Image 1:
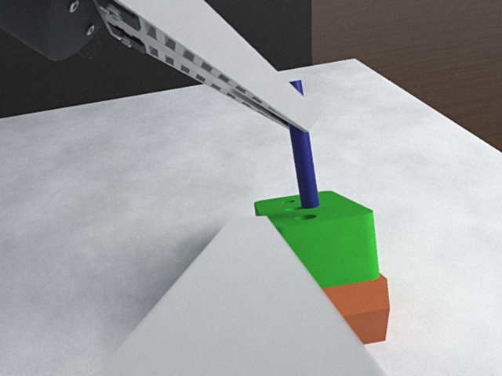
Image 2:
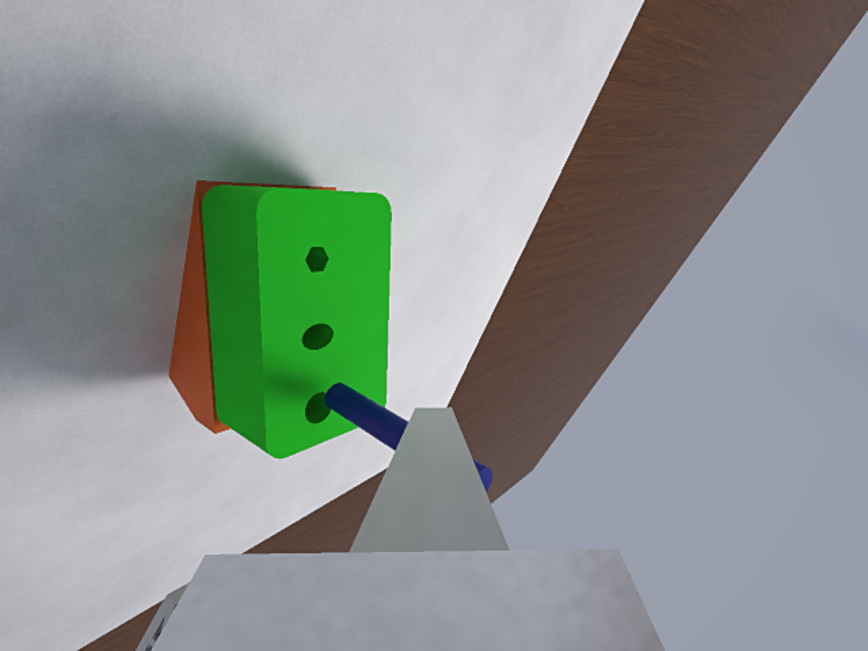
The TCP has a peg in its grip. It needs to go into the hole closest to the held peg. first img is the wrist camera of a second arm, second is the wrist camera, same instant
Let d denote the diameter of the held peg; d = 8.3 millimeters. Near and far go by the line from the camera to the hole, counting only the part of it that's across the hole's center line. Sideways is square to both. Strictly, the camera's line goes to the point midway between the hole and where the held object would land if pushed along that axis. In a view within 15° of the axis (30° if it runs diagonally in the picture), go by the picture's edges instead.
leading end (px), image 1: (310, 206)
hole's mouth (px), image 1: (305, 217)
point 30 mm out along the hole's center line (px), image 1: (297, 149)
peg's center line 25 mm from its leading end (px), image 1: (302, 151)
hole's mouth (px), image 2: (318, 407)
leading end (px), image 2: (336, 395)
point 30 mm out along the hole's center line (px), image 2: (388, 443)
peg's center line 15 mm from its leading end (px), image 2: (368, 415)
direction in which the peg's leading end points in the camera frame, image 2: [-0.72, -0.28, 0.64]
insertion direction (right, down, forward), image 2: [-0.75, -0.21, 0.62]
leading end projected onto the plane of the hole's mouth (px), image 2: (328, 392)
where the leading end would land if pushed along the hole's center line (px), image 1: (311, 214)
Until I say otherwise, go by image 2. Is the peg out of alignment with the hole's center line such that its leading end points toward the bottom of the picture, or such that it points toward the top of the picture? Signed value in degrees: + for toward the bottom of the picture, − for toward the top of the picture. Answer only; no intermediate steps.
-4
